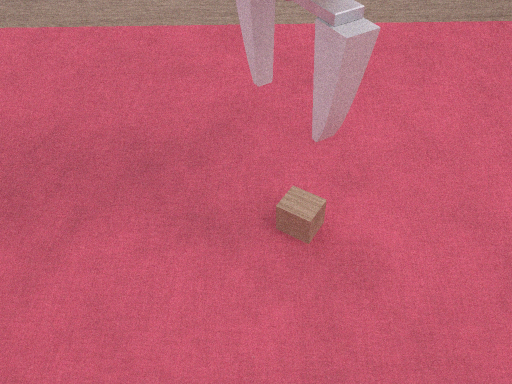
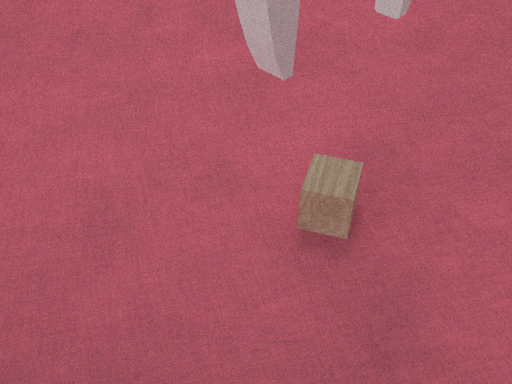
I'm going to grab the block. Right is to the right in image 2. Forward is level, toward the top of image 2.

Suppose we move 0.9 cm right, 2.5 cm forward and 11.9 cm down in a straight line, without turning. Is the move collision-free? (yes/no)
no
